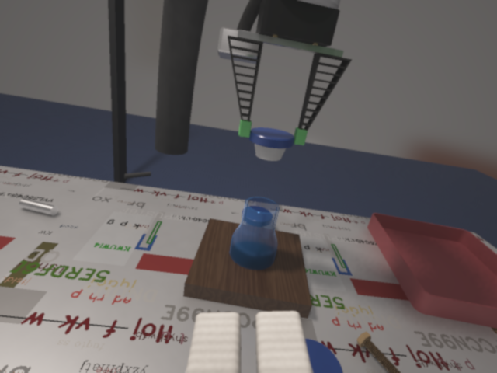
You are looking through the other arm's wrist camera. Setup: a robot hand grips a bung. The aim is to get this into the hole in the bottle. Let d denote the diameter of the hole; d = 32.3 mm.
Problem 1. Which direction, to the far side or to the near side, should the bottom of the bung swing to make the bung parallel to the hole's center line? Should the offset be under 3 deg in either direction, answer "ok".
ok
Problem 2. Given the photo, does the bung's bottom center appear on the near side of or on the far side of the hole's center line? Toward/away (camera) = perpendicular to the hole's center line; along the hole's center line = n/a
Far side
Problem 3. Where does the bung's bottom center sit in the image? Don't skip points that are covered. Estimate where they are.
[268, 156]
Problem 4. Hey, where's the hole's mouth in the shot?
[262, 204]
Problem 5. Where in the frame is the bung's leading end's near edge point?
[267, 160]
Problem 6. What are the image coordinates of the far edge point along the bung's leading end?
[269, 152]
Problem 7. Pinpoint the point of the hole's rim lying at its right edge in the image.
[277, 207]
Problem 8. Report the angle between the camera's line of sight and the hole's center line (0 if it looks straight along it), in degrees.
63
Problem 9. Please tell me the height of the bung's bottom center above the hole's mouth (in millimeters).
51.5
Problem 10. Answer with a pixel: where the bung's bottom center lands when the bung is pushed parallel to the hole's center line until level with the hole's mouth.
[259, 200]
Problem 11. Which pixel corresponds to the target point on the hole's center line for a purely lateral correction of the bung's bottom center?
[272, 159]
